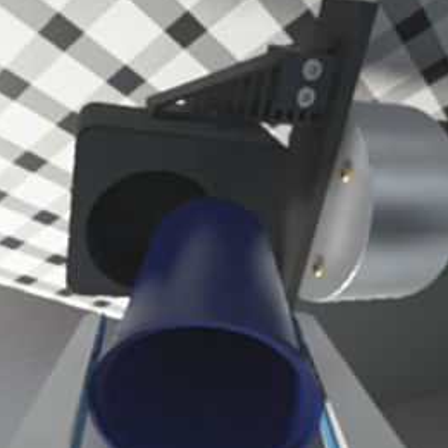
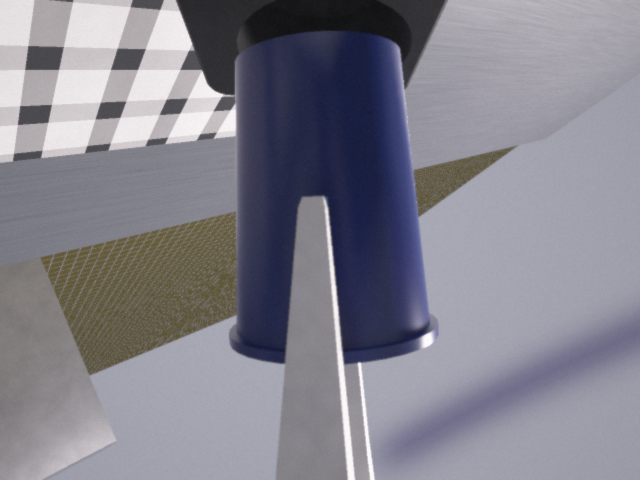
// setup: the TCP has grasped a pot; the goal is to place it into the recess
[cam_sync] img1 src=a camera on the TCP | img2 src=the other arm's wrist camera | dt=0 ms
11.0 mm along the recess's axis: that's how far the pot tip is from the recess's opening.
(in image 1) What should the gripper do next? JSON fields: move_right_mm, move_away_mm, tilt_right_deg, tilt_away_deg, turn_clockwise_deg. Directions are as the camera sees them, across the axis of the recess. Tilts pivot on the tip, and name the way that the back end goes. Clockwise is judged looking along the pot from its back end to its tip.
{"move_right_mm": -13.5, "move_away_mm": -3.9, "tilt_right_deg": 14, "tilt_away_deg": 2, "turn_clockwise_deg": 0}
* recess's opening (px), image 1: [154, 233]
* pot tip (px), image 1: [210, 249]
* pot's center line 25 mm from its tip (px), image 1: [207, 308]
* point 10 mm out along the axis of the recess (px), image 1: [158, 251]
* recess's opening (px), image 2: [324, 49]
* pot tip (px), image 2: [317, 61]
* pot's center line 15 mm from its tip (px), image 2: [321, 139]
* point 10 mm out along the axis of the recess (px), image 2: [324, 90]
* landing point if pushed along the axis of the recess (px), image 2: [317, 10]
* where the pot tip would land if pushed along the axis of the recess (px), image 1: [202, 230]
